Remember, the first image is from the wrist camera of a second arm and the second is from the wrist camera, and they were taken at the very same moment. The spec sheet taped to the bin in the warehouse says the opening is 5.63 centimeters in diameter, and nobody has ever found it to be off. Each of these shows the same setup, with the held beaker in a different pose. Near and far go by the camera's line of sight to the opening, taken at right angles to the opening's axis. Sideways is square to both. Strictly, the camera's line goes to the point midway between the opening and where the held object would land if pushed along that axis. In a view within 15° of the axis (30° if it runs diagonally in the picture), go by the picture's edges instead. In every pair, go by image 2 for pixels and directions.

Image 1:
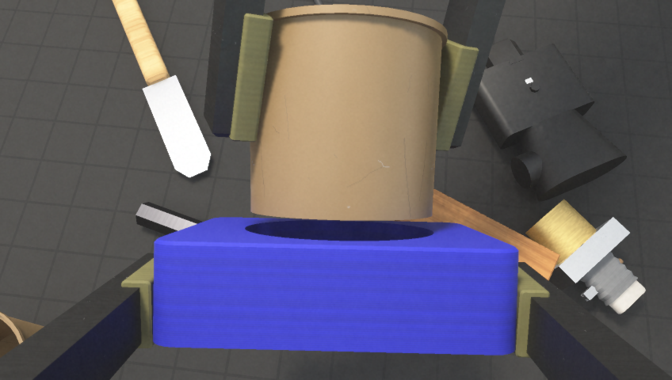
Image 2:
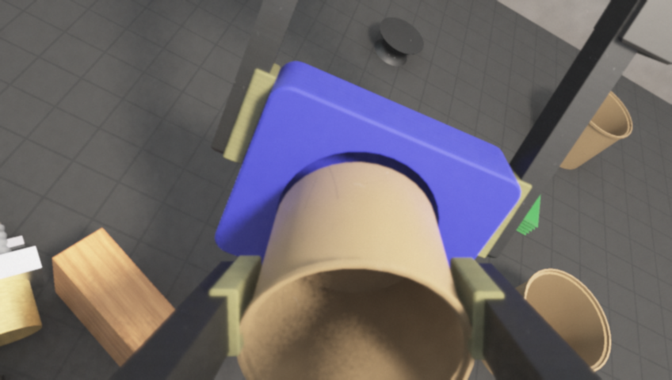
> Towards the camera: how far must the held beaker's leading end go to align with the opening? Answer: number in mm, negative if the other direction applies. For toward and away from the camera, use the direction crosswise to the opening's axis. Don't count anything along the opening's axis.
0.1

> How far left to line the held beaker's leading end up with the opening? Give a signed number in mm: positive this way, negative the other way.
-0.6

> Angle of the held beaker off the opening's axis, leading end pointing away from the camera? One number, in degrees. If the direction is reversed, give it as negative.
0

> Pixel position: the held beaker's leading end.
(355,232)

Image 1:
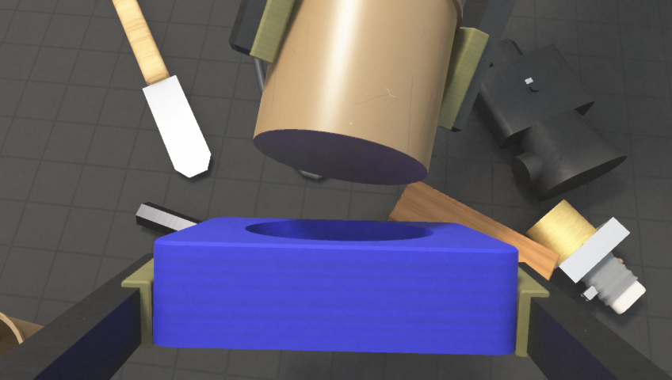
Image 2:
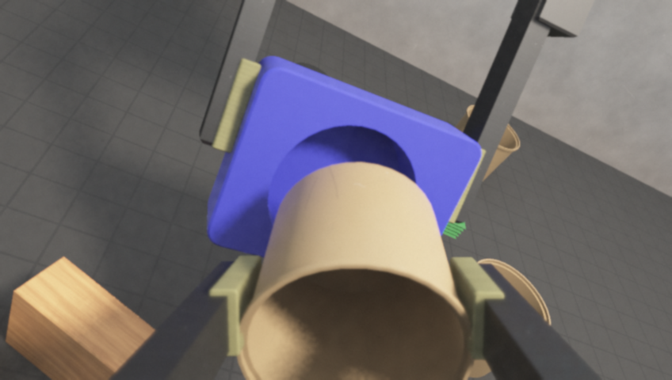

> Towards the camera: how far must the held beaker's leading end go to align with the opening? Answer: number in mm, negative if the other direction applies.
2.6

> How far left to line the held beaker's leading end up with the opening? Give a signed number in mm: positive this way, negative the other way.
-2.4

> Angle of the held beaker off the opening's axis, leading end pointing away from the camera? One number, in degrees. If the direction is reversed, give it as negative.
-1

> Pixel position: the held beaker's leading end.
(355,232)

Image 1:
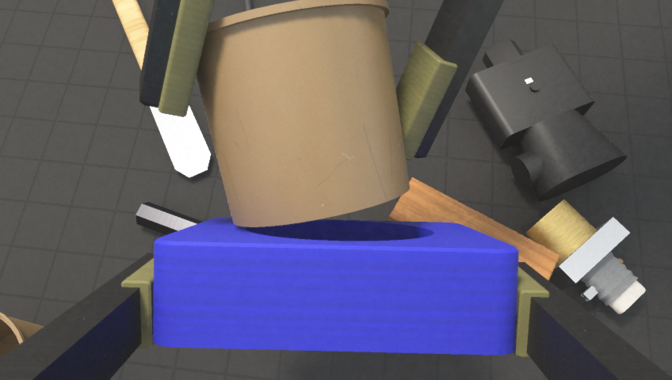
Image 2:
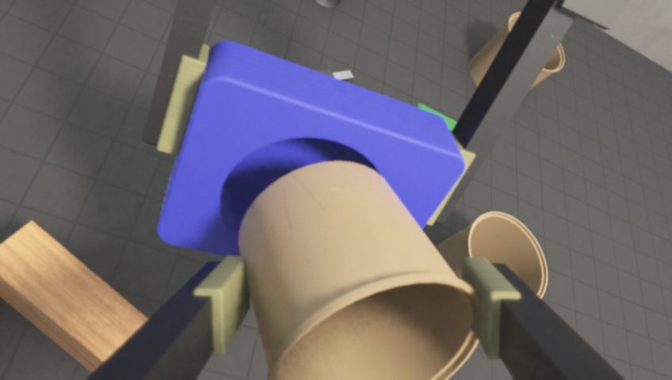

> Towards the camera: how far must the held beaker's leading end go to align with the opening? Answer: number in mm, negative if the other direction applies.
3.5

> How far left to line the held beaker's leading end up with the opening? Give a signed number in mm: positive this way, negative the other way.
4.5

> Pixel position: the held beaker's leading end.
(319,228)

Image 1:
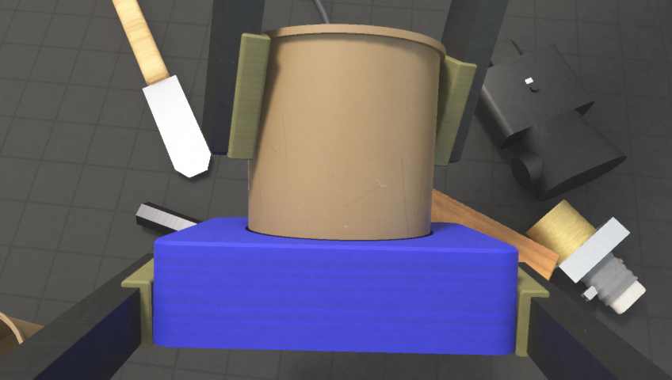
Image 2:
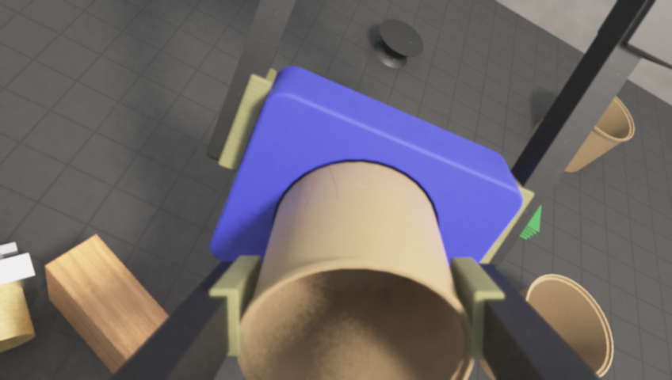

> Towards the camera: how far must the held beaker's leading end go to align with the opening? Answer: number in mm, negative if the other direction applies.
0.0

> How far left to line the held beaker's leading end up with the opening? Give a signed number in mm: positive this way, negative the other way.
0.0

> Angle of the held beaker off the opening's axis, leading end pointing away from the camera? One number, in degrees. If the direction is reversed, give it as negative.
0

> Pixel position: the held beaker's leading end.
(355,232)

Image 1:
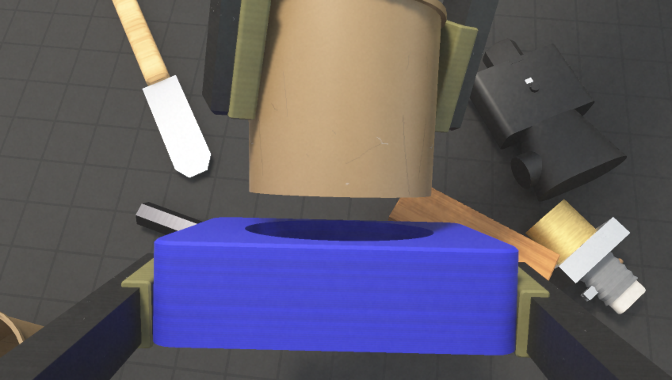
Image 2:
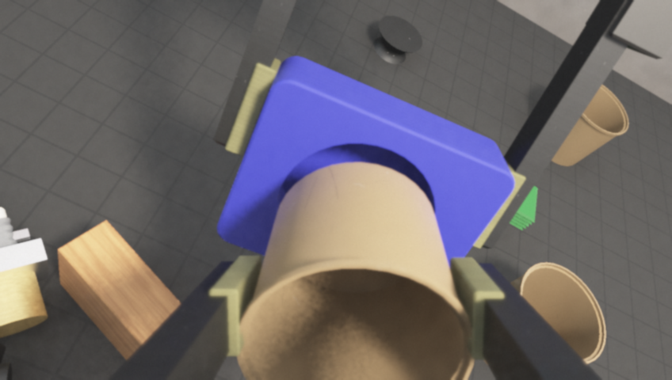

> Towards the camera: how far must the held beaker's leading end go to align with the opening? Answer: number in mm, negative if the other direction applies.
0.0

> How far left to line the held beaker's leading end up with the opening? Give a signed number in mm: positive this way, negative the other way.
0.0

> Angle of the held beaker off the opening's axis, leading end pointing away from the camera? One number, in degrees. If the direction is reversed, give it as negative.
0

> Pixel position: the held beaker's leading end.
(355,232)

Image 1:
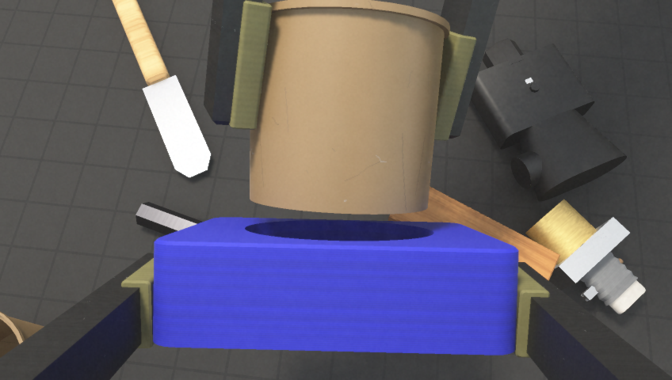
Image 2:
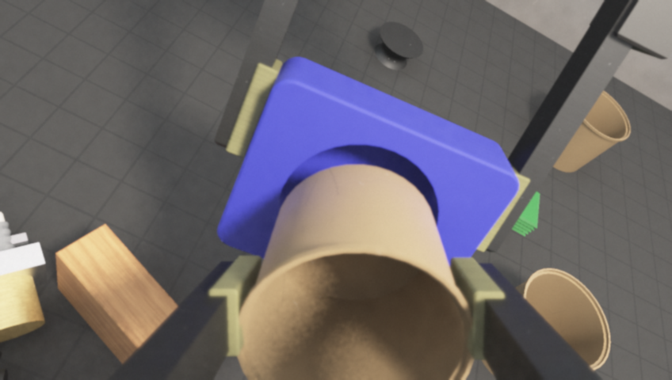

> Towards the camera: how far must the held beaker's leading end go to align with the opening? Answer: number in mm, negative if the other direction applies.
2.8

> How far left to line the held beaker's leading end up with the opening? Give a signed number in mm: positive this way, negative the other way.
-0.9

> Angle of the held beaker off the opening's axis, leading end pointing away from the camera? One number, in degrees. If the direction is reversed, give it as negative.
4

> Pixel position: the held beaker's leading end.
(355,237)
